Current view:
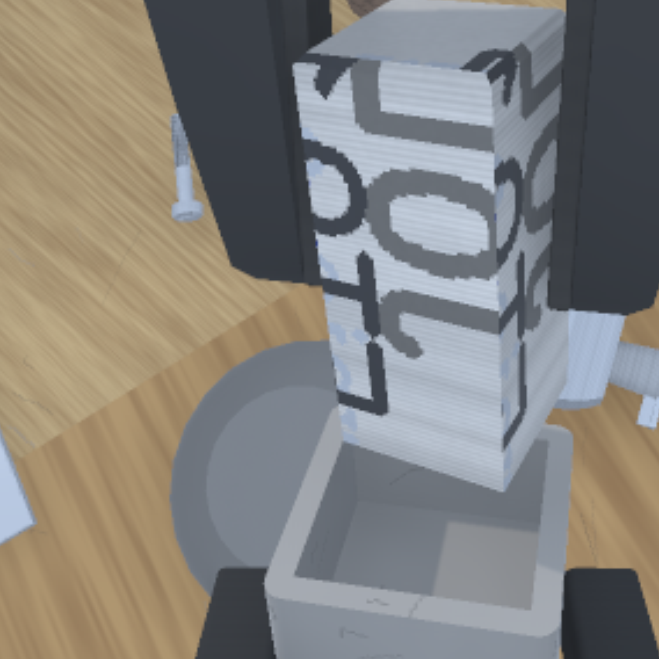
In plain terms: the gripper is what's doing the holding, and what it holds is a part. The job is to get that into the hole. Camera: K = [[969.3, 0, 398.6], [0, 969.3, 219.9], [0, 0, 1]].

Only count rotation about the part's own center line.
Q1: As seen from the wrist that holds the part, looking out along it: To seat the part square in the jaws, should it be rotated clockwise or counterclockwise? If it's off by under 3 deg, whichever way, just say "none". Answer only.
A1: Counterclockwise
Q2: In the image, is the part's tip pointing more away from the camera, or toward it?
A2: Away
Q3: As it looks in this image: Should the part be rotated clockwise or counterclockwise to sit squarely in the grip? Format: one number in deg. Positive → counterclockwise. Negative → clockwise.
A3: 16
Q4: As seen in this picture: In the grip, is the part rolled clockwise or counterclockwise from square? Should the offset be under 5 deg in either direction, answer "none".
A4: Clockwise
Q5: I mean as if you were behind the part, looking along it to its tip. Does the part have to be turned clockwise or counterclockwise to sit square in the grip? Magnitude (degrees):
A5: Counterclockwise, 16 deg
